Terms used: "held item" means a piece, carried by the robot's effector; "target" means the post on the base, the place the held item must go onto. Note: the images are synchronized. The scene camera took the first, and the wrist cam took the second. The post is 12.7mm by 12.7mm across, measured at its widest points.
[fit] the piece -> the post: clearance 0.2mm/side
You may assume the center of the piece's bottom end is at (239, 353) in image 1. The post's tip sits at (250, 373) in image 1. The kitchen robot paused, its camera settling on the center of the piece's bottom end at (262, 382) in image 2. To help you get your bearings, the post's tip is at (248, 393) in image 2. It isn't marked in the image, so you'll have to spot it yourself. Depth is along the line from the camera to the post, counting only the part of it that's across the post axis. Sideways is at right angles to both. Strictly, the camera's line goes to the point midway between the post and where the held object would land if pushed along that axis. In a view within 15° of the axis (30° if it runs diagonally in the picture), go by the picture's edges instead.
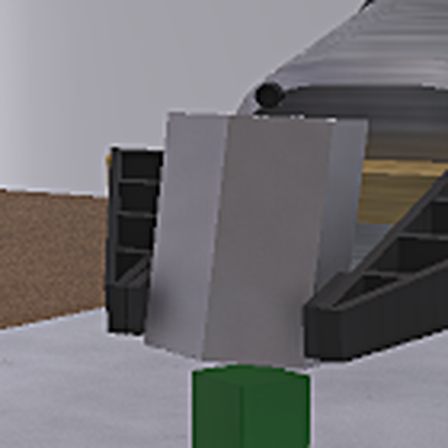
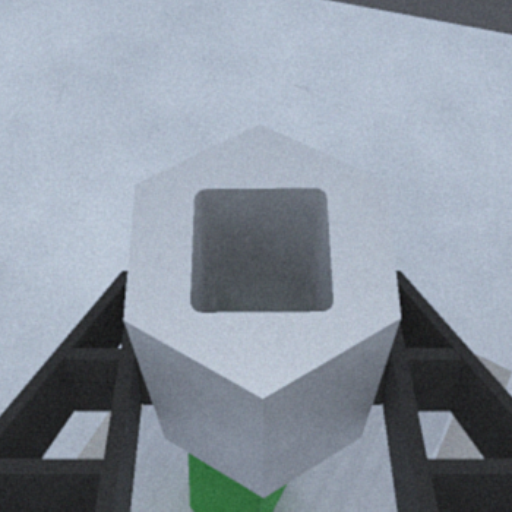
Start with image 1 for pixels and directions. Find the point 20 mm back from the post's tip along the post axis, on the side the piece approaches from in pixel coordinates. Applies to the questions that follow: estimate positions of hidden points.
(251, 252)
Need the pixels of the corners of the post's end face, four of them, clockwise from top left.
(189, 370), (256, 361), (313, 376), (243, 386)
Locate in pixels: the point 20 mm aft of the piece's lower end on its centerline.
(253, 232)
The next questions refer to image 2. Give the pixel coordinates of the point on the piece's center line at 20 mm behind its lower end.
(261, 324)
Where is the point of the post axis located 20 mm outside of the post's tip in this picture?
(255, 319)
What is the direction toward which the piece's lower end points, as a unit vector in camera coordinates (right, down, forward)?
[0.02, 0.56, 0.83]
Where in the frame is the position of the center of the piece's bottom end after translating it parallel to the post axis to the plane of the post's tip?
(261, 393)
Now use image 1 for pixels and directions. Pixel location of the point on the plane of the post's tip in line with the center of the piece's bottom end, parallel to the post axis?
(239, 372)
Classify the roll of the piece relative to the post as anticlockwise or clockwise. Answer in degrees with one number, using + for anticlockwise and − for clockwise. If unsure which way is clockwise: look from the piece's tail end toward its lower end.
+29
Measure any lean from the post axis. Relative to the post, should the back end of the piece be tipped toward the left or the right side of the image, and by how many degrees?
Toward the left side, 5 degrees
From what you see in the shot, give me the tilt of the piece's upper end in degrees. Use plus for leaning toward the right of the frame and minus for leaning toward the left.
5°
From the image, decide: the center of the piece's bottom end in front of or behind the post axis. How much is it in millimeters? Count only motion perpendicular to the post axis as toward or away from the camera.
0.6 mm behind
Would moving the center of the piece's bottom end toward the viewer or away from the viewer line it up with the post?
toward
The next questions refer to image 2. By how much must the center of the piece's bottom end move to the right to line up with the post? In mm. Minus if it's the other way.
-1.7
